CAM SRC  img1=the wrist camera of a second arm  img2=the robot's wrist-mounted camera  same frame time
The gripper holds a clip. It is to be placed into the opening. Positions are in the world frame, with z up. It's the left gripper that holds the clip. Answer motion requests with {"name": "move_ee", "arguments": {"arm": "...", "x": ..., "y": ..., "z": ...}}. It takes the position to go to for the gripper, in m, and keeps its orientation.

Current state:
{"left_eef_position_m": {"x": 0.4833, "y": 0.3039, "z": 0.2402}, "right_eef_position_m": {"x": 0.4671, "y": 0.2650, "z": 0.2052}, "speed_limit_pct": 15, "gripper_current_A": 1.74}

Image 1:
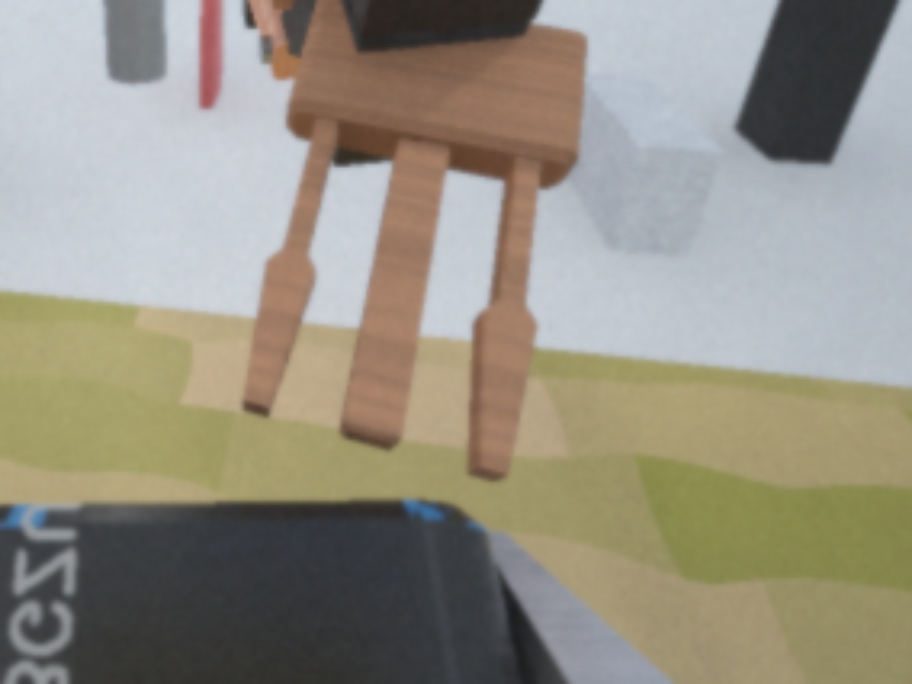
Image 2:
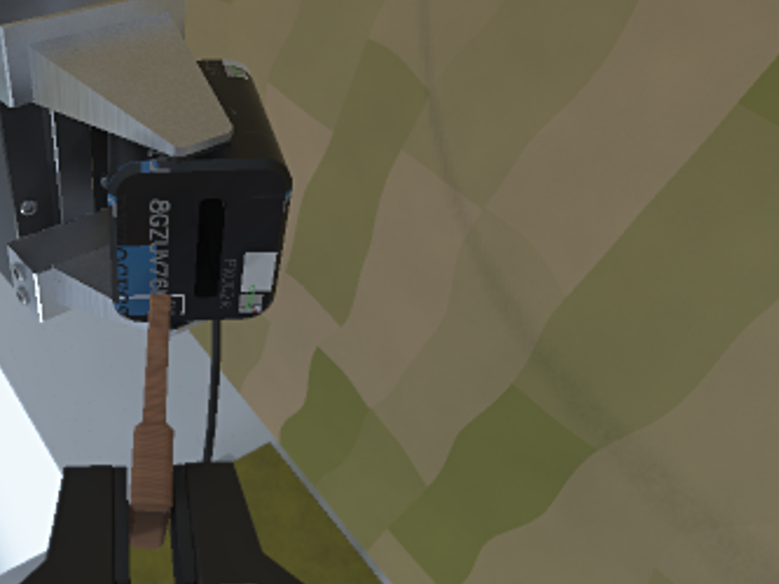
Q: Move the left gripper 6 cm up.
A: {"name": "move_ee", "arguments": {"arm": "left", "x": 0.4833, "y": 0.3039, "z": 0.3002}}
